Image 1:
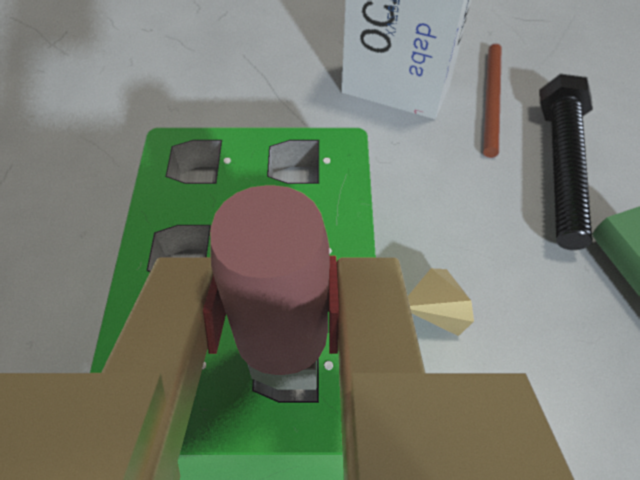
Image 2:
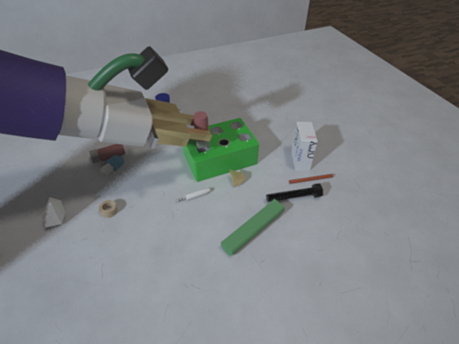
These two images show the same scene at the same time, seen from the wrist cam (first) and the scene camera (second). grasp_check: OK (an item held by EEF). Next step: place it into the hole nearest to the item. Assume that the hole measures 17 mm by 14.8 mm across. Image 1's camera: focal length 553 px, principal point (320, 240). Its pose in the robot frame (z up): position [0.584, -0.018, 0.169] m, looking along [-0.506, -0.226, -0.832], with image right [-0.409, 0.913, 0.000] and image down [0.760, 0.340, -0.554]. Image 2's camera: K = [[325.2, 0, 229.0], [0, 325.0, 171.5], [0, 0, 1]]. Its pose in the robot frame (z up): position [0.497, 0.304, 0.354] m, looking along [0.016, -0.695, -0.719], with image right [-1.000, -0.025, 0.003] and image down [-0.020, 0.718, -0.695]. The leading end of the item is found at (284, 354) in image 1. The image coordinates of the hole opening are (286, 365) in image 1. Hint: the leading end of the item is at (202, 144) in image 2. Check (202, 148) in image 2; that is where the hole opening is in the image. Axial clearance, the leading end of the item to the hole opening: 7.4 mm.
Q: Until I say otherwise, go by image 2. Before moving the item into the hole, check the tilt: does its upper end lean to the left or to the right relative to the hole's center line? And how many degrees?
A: 0°
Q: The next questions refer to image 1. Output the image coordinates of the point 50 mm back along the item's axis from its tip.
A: (267, 230)
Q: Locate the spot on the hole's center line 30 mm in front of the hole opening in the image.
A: (278, 310)
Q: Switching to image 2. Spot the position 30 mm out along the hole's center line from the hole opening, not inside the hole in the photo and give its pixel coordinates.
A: (201, 131)
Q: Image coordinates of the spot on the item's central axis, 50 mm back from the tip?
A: (200, 115)
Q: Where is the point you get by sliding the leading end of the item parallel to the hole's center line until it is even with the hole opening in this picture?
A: (202, 148)
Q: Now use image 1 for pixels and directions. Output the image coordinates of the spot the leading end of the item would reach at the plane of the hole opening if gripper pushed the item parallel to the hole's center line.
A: (286, 365)
